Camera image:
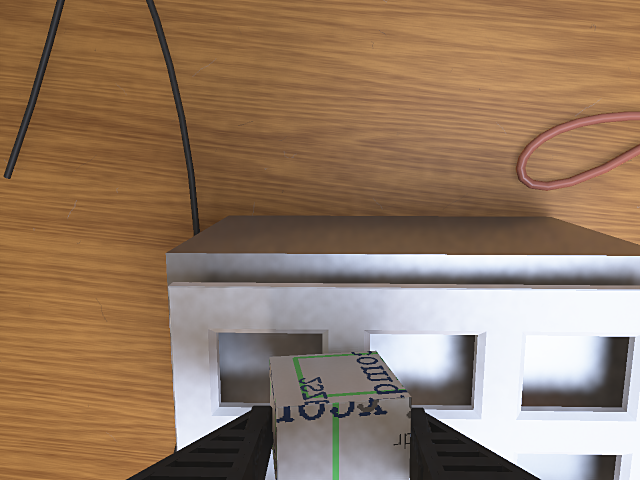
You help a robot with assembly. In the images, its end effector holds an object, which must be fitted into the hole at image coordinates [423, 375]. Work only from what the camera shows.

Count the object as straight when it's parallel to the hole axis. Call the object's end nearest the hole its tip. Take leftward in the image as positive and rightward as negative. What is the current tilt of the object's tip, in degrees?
11°
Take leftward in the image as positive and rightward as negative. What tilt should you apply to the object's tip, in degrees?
-11°
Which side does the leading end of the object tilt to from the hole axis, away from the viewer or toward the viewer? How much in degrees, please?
1° away
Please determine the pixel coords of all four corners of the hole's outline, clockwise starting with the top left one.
(370, 336), (479, 337), (475, 413), (369, 412)
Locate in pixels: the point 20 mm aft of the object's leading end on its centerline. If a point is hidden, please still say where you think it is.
(335, 423)
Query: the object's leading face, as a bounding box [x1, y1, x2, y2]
[269, 350, 376, 434]
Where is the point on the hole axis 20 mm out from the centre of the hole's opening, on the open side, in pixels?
(435, 407)
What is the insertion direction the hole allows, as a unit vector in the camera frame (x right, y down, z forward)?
[0.02, -0.17, 0.98]
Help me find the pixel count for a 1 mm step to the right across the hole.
3.3
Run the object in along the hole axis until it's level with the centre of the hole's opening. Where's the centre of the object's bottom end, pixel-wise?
(324, 385)
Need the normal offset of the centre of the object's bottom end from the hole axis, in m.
0.0309
